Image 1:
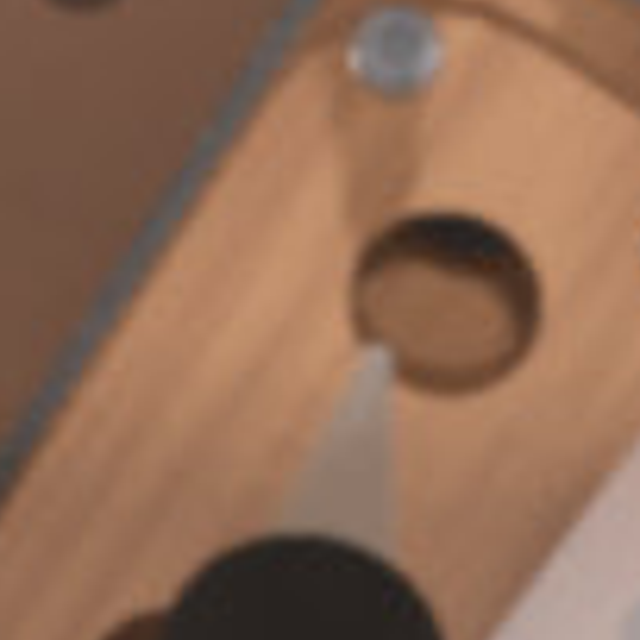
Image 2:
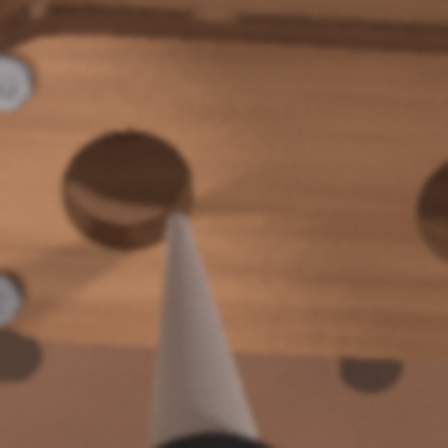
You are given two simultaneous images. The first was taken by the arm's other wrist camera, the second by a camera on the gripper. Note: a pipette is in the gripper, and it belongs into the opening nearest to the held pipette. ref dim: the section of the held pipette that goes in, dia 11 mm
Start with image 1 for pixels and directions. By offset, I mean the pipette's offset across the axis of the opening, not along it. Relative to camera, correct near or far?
Near

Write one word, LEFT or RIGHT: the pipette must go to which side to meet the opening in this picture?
RIGHT
